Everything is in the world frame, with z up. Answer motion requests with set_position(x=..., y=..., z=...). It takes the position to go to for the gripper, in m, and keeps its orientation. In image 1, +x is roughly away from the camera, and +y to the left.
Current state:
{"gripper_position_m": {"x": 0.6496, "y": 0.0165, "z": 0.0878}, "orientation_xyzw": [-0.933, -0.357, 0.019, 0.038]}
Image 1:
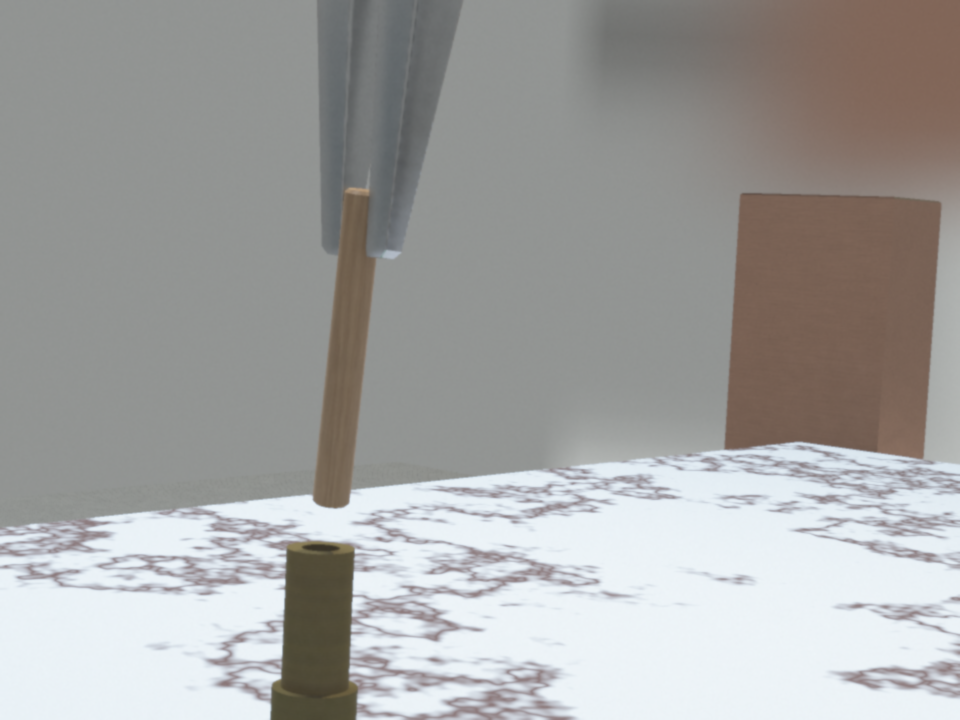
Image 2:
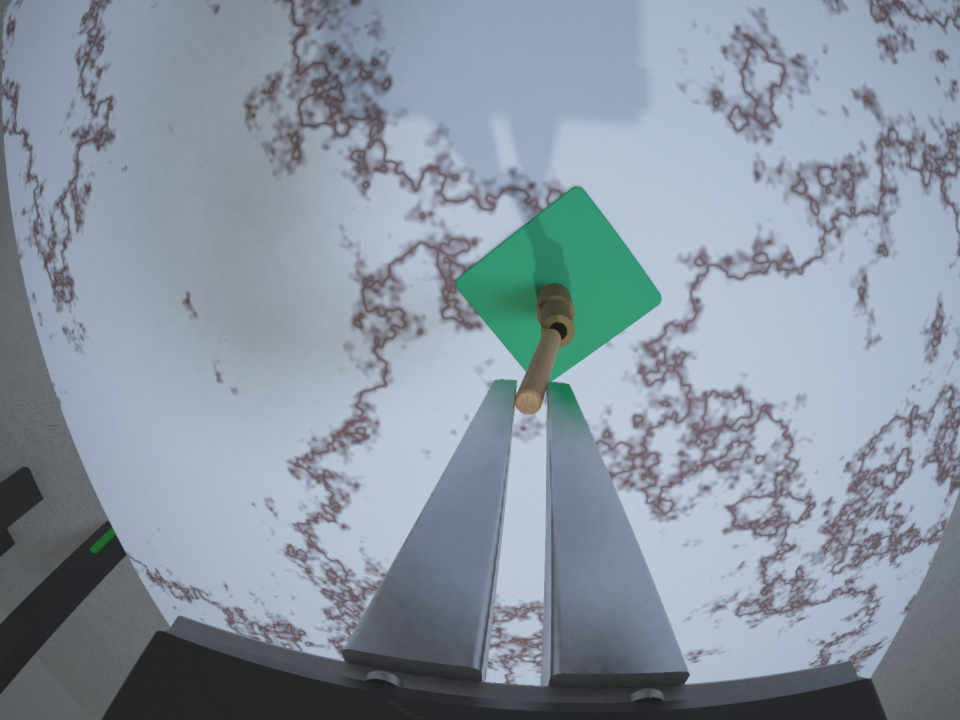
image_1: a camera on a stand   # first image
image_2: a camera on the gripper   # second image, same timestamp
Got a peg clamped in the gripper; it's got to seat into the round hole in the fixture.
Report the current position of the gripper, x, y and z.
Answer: {"x": 0.6496, "y": 0.0165, "z": 0.0878}
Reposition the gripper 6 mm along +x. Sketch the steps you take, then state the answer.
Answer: Now at {"x": 0.6496, "y": 0.0165, "z": 0.0878}
Move by {"x": 0.0060, "y": 0.0000, "z": 0.0000}
x: 0.6496 + 0.0060 = 0.6556
y: 0.0165 + 0.0000 = 0.0165
z: 0.0878 + 0.0000 = 0.0878
Final answer: set_position(x=0.6556, y=0.0165, z=0.0878)
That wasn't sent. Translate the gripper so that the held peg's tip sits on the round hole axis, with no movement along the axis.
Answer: set_position(x=0.6519, y=0.0185, z=0.0878)
